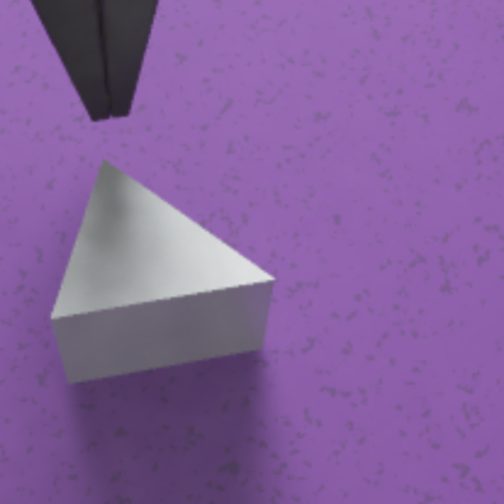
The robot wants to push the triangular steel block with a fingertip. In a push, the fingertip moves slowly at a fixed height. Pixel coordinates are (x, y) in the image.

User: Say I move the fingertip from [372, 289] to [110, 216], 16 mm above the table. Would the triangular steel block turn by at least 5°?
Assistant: Yes
